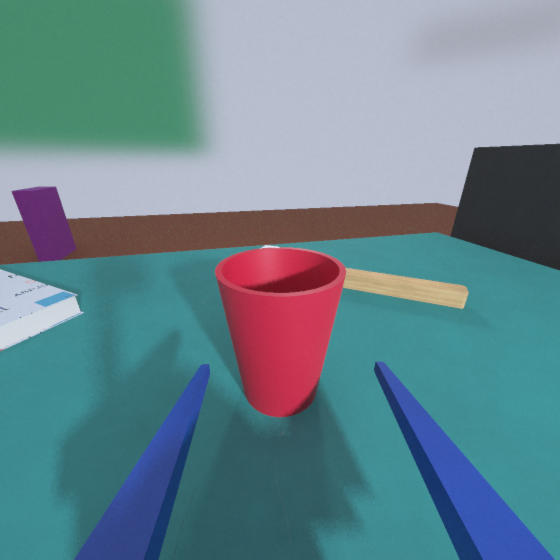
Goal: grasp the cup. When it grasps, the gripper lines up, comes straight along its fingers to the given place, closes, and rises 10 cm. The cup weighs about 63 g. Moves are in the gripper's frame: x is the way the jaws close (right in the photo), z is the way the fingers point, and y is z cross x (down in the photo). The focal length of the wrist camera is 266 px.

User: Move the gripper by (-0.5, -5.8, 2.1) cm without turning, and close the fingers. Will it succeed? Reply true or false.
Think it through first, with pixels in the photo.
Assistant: Open fingertips: (196, 256) and (367, 255)
Their height above the table: 10.2 cm
Way in: clear.
Between the pads: nothing. They close 0.6 cm to the side of it.
Answer: false
